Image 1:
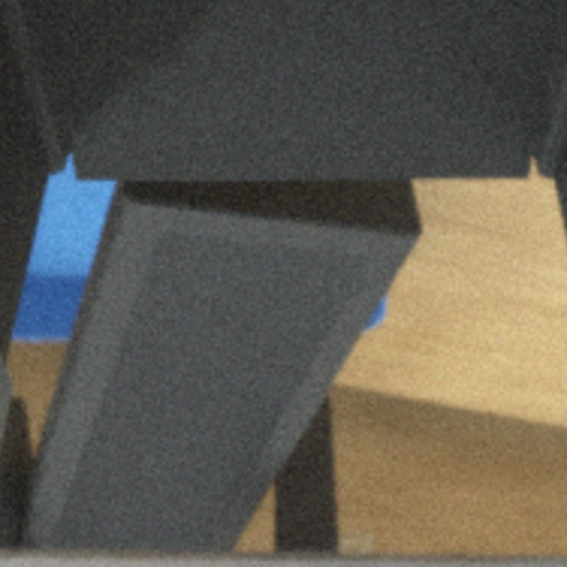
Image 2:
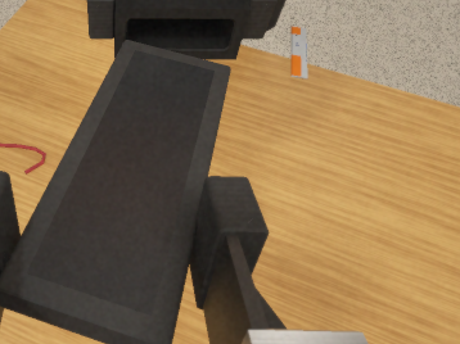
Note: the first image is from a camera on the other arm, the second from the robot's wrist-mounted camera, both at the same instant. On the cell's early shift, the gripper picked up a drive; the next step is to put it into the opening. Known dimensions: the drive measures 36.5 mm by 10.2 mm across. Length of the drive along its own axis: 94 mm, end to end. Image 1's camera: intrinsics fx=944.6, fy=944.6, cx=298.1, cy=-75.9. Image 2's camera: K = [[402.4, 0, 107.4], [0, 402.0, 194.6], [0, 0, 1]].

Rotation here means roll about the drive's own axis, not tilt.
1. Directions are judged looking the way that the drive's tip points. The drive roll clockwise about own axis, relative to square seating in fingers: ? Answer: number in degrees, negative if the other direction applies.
4.2

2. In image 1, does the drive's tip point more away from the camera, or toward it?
toward

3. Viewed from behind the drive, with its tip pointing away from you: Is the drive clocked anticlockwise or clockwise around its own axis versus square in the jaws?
clockwise

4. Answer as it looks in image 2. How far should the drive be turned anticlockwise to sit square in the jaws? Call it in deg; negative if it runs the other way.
4.2

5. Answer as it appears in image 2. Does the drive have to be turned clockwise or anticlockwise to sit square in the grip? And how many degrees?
anticlockwise, 4.2°
